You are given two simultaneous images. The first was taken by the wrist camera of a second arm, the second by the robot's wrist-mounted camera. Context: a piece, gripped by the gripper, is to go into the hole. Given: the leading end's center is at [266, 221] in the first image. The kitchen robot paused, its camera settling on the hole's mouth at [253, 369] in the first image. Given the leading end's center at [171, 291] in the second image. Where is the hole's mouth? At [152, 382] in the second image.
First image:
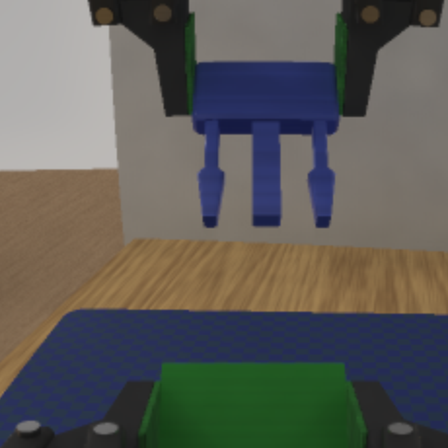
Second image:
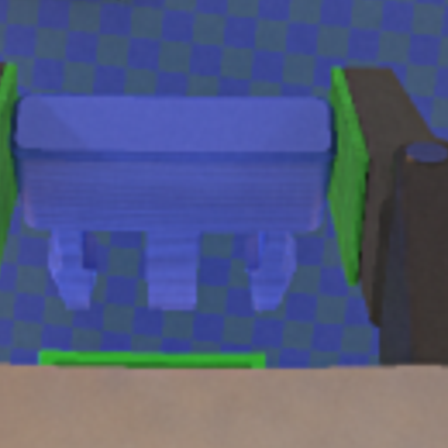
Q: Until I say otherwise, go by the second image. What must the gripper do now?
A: Move the piece 3.4 mm to the left and 1.1 mm toward the viewer. Then slide it straight in.
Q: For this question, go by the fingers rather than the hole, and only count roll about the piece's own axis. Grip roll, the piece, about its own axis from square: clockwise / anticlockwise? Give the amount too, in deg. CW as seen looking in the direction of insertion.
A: 0°
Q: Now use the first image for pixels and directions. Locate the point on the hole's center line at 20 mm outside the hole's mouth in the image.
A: [253, 288]
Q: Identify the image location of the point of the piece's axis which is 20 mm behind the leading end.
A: [266, 153]
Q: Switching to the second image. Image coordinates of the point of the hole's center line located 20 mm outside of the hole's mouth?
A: [150, 341]
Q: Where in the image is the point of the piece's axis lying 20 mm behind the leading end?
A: [172, 232]
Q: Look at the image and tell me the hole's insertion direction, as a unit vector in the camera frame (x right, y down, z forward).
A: [-0.03, 0.66, 0.75]
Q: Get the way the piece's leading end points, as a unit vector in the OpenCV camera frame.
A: [-0.03, 0.66, 0.75]
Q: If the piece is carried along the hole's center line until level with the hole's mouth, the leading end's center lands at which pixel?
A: [171, 376]
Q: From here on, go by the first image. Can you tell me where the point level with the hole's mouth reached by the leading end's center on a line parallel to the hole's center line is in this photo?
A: [267, 370]
